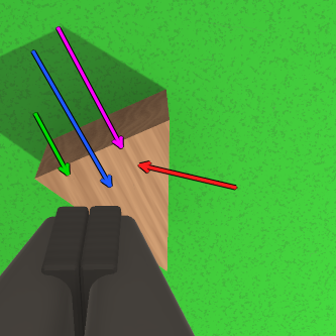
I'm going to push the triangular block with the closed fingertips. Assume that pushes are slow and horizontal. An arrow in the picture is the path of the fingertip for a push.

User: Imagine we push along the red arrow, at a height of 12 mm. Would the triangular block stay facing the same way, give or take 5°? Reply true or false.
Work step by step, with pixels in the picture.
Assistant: The push goes from (235, 187) to (140, 165).
In the picture, it goes mostly left.
The center of mass is at (125, 171). Projected to the push's height, it's at (125, 164).
The push's line passes through the center of mass.
Pushing left, through the center of mass, slides it with almost no turn.
Answer: true
